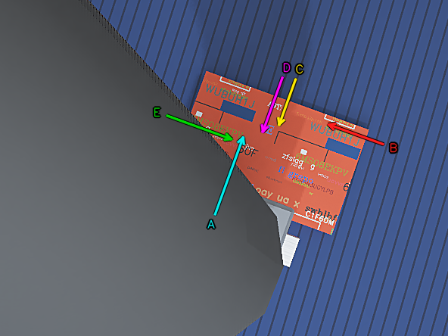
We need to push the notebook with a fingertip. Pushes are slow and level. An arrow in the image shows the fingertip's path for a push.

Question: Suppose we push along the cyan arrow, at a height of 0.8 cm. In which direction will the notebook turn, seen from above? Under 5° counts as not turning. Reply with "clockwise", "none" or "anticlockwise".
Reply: clockwise
